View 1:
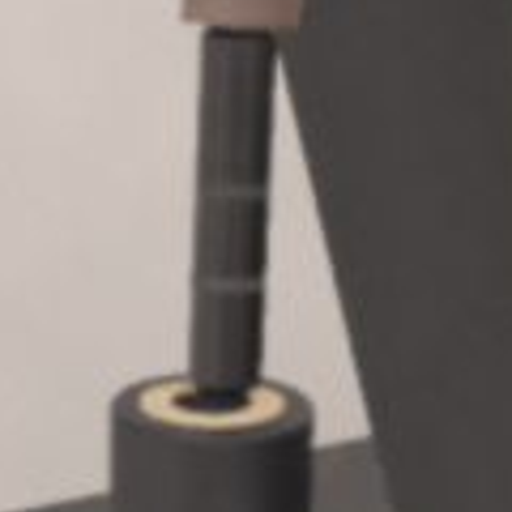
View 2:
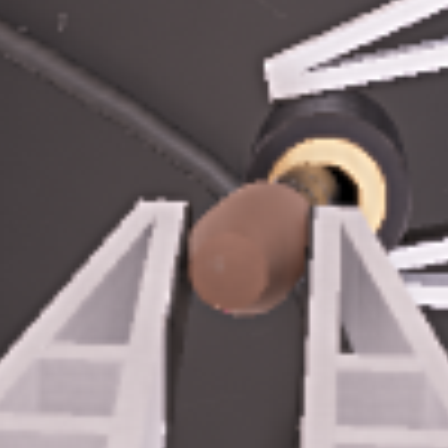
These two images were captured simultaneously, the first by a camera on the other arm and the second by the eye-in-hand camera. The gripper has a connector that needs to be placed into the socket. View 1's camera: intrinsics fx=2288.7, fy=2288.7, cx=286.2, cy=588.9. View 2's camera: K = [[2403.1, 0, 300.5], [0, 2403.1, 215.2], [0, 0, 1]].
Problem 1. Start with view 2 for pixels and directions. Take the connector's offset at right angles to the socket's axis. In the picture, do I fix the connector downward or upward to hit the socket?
Fix it downward in the picture.

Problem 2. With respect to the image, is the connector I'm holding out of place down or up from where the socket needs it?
up

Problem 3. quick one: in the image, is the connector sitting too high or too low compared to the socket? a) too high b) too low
a

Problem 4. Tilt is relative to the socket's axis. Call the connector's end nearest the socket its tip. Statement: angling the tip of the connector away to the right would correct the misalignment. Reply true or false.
false

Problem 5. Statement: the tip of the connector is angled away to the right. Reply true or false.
true

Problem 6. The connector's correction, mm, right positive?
1.8 mm

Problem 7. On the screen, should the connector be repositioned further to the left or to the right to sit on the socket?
It should be repositioned further to the right.

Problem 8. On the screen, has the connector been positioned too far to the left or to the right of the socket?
It has been positioned too far to the left.
